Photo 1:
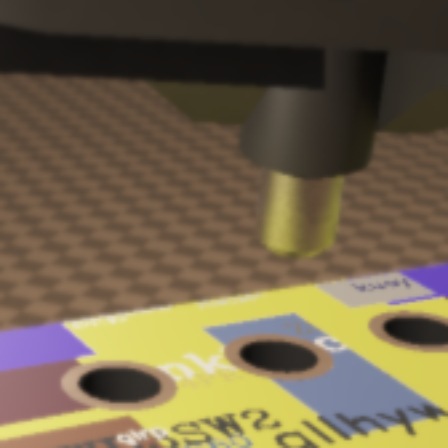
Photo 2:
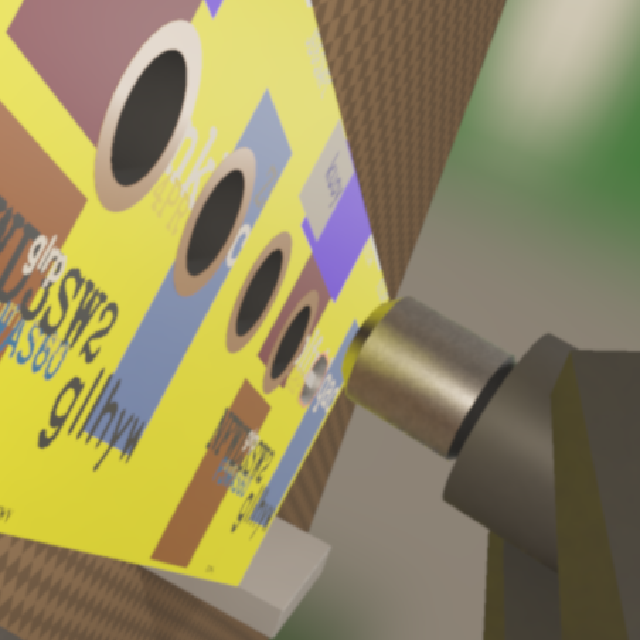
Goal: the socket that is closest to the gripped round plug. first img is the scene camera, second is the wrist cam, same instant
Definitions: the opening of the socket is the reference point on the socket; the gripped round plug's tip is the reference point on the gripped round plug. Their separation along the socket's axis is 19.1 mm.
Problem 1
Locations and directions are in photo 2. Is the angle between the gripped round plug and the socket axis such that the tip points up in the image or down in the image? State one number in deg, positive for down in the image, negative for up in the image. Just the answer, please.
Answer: -5
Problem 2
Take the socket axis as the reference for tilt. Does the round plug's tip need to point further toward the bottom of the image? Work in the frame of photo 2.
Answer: Yes
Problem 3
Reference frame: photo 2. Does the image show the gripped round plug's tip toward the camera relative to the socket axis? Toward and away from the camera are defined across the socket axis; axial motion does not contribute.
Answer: Yes
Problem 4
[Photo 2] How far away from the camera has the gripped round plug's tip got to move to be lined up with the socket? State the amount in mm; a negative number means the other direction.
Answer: 3.5
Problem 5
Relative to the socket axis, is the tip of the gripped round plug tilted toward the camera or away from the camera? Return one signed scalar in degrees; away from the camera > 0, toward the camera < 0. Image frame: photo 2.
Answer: 5
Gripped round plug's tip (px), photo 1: (293, 244)
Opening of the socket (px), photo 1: (278, 356)
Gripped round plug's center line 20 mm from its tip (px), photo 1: (310, 107)
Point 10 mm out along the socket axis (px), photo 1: (285, 292)
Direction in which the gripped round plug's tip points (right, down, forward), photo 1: [-0.05, 0.88, 0.48]
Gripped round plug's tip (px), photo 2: (365, 338)
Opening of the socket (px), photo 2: (215, 223)
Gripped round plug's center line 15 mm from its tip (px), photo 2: (507, 424)
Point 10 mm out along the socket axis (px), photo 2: (305, 264)
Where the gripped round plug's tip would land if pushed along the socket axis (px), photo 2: (188, 255)
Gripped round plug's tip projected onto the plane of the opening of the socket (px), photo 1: (280, 371)
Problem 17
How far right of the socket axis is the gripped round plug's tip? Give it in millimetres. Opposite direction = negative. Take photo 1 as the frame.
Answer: 0.4
